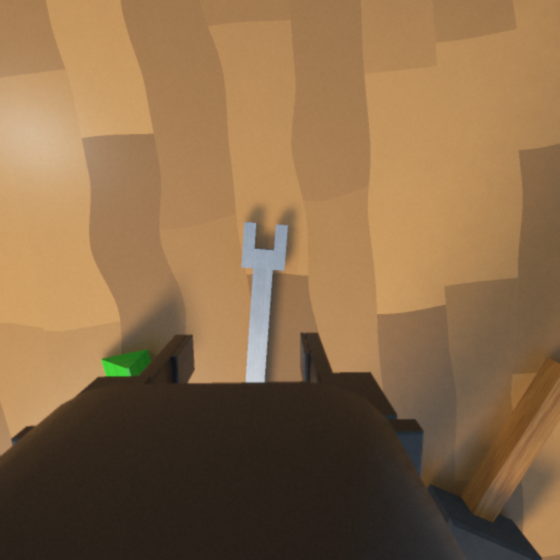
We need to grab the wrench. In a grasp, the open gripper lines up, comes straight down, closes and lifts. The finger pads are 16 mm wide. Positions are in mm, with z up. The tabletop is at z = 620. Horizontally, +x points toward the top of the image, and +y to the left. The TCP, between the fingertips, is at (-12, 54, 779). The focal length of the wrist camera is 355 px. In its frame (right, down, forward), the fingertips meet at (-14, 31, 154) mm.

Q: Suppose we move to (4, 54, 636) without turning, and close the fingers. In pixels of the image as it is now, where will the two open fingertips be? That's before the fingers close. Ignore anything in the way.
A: (233, 270) and (289, 269)

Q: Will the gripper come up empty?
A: Yes.

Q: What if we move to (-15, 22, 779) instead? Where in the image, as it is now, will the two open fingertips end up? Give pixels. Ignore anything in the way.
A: (268, 357) and (373, 355)

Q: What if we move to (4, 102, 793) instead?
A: (61, 327) and (180, 325)
